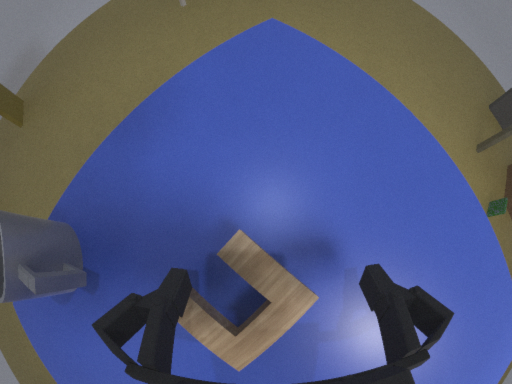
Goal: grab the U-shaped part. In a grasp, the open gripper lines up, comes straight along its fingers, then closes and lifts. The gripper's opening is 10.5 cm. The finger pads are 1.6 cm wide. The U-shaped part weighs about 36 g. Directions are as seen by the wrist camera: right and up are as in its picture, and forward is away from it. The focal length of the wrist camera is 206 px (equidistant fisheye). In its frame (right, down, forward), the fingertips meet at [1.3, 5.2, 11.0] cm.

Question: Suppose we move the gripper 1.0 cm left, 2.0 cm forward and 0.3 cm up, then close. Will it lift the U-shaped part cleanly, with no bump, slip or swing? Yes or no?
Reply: Yes

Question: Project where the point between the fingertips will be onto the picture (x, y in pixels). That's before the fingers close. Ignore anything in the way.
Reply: [261, 265]

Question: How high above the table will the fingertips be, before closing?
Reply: 0.8 cm
